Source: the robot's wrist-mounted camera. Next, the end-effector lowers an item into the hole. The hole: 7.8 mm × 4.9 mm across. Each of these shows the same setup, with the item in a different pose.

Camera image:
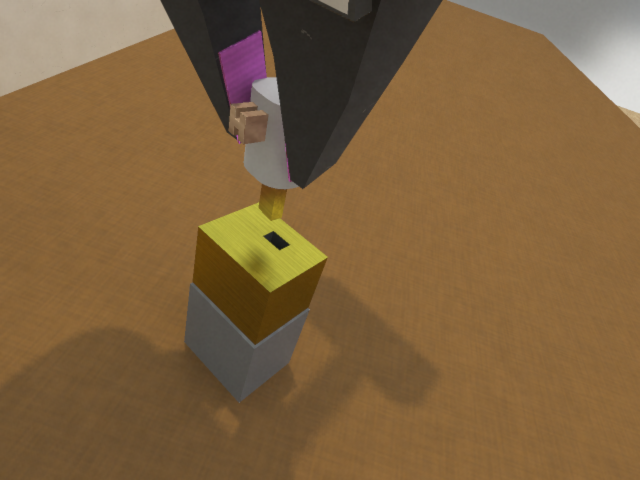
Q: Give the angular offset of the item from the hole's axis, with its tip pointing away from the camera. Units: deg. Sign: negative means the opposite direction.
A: -0.5
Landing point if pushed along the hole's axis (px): (264, 237)

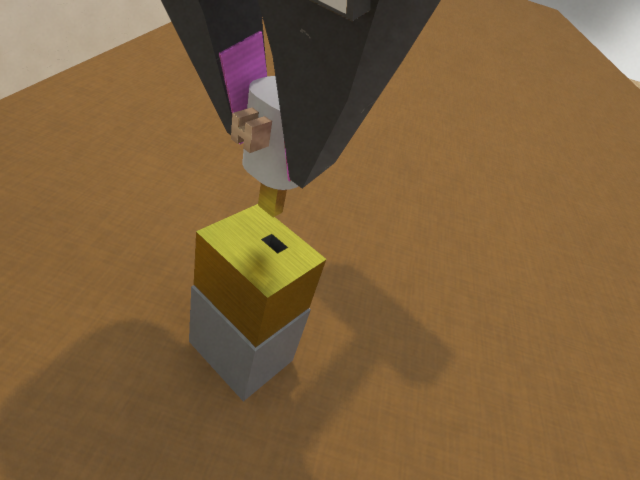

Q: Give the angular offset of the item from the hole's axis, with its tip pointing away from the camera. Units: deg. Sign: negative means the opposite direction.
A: +1.8
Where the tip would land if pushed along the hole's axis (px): (265, 234)

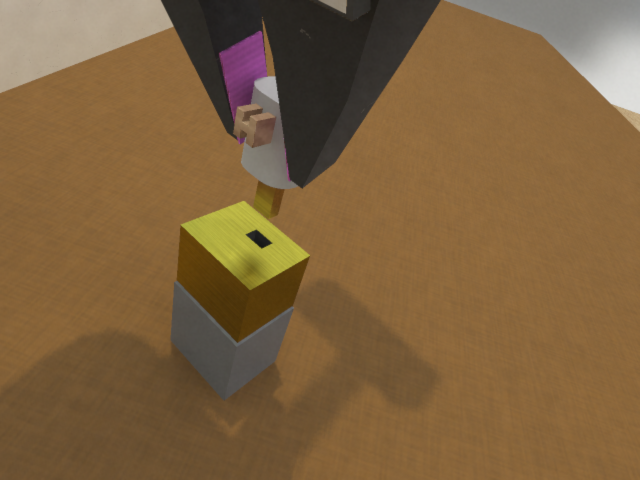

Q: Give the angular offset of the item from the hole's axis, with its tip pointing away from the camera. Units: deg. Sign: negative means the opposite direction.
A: 0.0
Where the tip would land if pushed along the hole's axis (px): (259, 238)

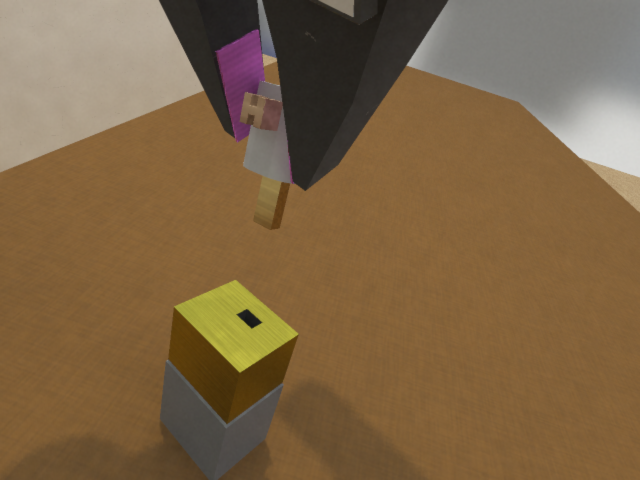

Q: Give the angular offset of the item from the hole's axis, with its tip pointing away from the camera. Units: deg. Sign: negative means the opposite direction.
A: -12.4
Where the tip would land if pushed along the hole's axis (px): (244, 317)

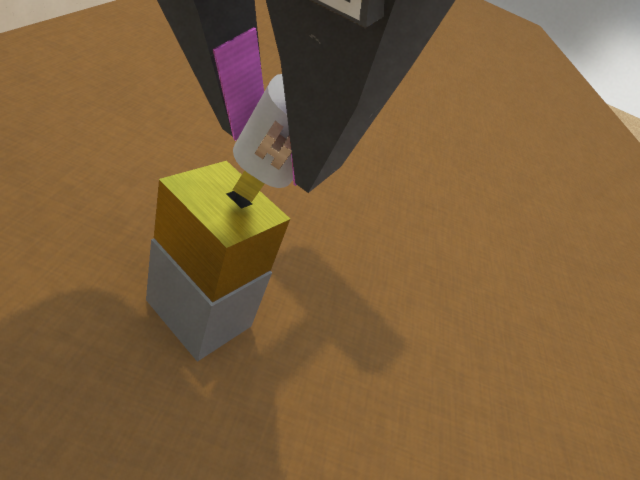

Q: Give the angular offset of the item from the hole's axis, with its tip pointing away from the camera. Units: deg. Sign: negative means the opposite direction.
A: +9.2
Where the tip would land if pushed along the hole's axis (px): (241, 201)

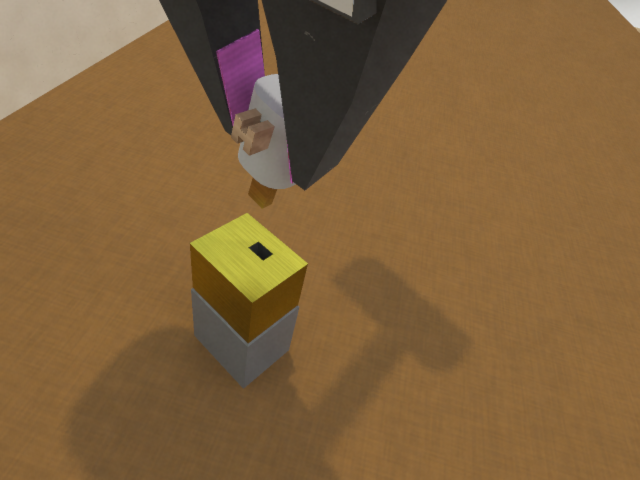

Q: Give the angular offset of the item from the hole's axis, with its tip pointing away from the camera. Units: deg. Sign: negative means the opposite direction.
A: +5.8
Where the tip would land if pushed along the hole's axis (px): (254, 251)

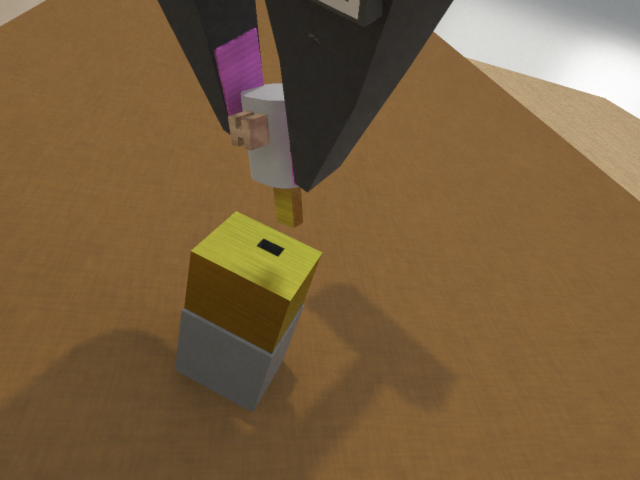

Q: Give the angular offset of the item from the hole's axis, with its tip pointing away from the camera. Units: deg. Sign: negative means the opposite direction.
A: -5.1
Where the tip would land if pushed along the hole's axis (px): (280, 252)

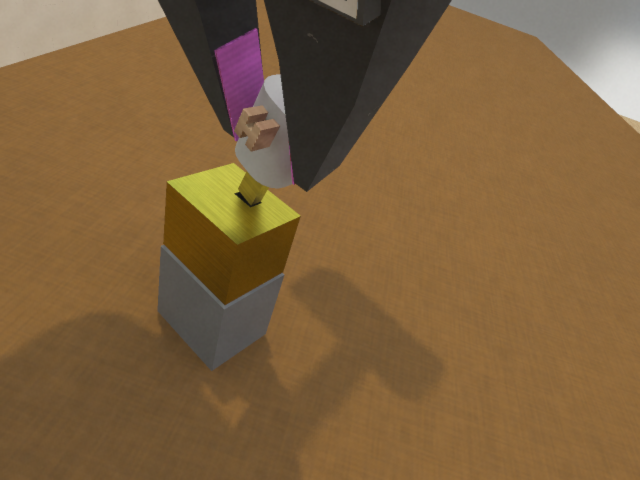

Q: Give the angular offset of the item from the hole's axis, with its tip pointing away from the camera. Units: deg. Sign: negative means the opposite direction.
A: +11.4
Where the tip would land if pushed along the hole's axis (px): (248, 198)
